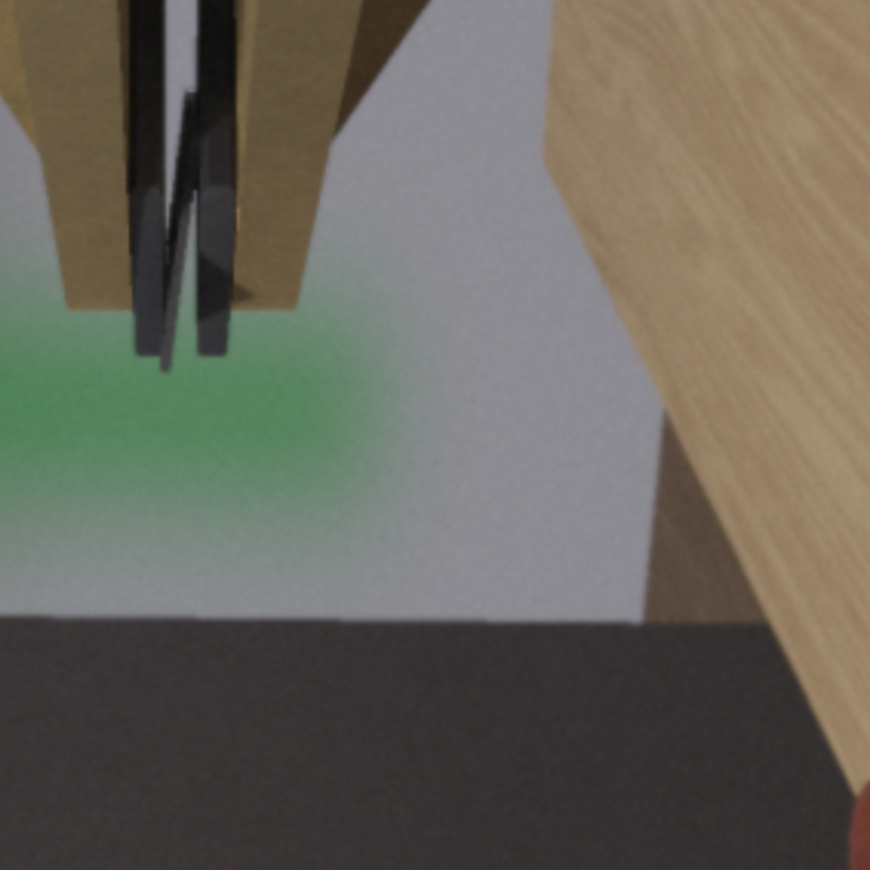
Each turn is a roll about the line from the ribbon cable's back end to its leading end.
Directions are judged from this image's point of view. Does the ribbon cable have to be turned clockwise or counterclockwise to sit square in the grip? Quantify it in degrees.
Counterclockwise, 7 degrees
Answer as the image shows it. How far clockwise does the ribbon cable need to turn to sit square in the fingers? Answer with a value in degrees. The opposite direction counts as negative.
-7
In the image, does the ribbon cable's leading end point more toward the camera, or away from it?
Away
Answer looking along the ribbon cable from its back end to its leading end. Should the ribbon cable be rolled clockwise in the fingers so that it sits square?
No
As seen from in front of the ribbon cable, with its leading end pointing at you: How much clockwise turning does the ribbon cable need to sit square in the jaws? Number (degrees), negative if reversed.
+7
